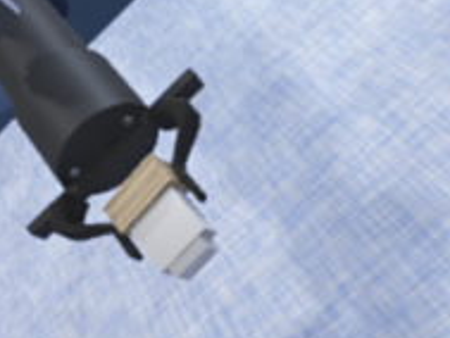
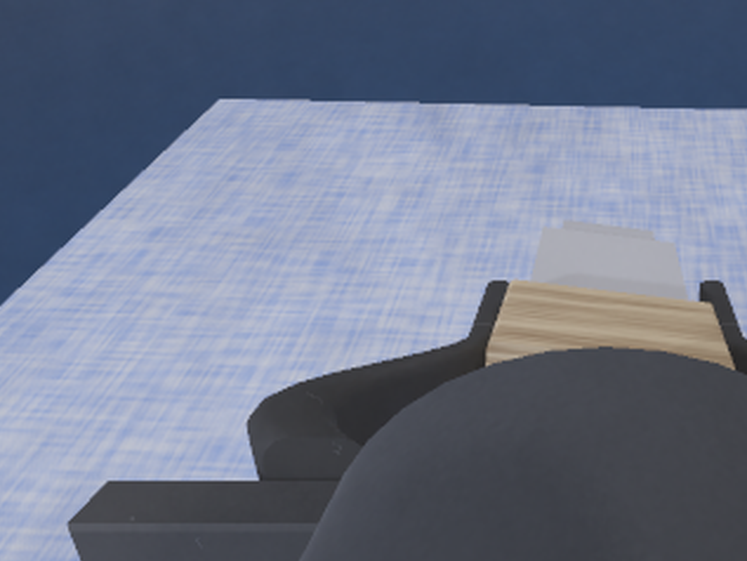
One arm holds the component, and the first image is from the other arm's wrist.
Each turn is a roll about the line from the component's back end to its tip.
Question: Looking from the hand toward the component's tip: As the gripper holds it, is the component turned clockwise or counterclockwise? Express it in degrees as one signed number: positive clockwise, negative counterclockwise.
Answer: +8
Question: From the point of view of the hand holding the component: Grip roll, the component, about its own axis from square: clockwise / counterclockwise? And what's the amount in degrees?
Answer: clockwise, 8 degrees
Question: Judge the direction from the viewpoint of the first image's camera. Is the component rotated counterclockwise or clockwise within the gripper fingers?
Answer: counterclockwise
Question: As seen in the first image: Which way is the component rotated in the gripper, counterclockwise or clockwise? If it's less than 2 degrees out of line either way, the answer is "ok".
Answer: counterclockwise
